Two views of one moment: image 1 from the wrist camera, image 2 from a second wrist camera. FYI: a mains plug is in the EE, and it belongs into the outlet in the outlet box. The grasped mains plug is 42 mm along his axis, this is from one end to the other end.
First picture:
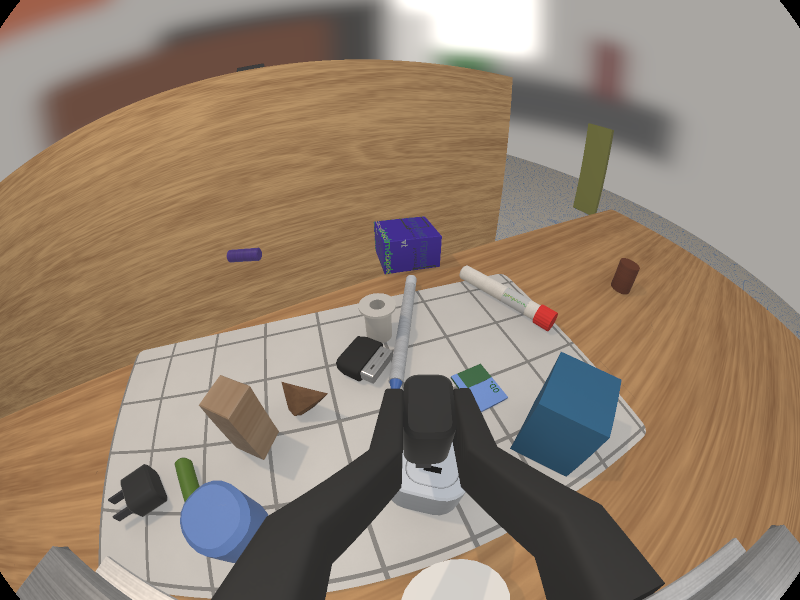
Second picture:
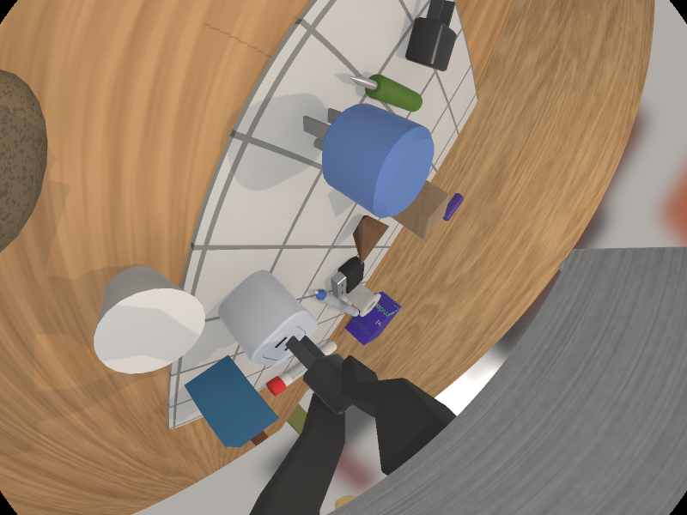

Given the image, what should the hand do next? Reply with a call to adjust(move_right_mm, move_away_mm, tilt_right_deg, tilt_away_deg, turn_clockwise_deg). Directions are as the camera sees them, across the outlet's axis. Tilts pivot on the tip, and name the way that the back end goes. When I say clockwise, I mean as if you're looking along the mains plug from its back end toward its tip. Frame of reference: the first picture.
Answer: adjust(5.8, 0.5, 0, 1, 15)
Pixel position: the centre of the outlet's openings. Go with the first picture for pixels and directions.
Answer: (436, 456)
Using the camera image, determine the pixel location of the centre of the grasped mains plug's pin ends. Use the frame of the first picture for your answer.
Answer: (423, 453)
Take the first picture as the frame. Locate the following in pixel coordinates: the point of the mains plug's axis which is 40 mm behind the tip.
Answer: (429, 406)
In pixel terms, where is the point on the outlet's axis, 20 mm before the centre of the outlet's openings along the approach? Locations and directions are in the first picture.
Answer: (440, 436)
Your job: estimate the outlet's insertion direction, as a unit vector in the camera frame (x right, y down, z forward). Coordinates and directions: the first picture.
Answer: [0.01, 0.79, 0.61]
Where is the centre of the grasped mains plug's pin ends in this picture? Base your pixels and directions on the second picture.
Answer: (295, 339)
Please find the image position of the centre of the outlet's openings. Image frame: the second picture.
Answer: (285, 344)
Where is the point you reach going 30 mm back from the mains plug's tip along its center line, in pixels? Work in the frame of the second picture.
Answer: (337, 382)
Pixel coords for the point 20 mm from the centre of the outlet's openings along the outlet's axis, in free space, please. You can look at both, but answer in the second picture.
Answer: (311, 372)
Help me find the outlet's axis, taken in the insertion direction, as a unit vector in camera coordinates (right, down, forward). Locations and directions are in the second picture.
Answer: [-0.70, -0.58, 0.40]
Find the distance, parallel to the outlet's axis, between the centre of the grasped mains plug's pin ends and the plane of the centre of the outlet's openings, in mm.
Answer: 2 mm
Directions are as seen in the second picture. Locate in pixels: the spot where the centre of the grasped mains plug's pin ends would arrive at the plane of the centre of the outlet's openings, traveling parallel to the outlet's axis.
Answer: (292, 336)
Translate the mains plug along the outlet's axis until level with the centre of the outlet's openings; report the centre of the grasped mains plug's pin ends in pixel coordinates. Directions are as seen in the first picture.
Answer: (422, 455)
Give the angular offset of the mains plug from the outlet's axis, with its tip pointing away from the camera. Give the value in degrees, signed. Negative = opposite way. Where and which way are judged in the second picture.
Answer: 0.6
